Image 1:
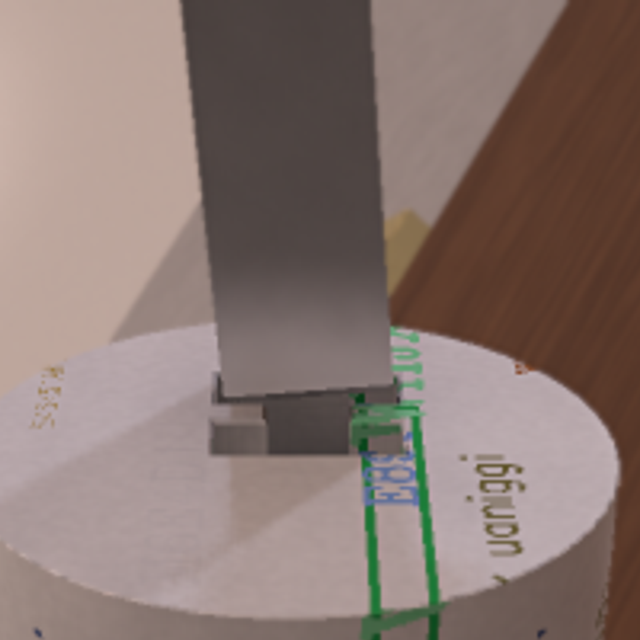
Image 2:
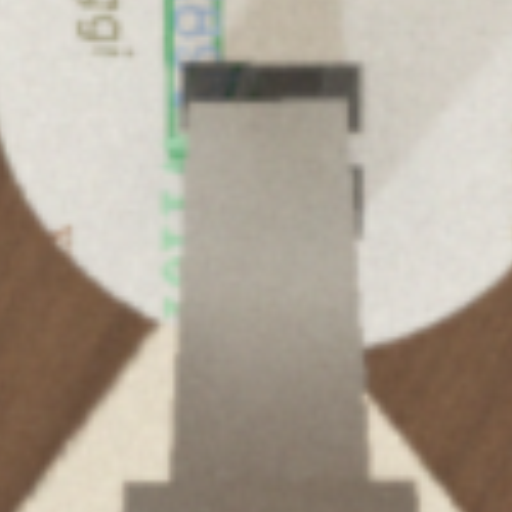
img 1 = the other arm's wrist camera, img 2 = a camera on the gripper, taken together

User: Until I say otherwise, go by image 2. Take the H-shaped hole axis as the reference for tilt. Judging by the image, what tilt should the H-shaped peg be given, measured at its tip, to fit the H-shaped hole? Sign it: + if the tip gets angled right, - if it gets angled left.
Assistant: 5°
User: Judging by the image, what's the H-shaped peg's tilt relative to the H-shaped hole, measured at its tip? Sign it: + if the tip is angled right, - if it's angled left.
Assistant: -5°
